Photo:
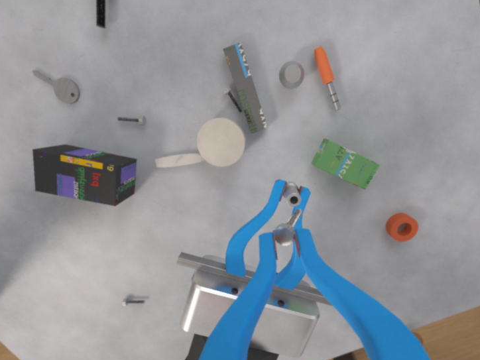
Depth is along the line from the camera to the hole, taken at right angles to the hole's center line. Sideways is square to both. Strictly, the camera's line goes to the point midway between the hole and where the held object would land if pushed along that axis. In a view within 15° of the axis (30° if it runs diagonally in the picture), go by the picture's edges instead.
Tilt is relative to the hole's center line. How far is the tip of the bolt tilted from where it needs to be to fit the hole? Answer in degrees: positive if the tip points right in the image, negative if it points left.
+23°
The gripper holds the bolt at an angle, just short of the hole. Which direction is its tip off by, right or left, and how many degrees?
Right, 23 degrees
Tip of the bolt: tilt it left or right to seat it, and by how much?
Left by 23°
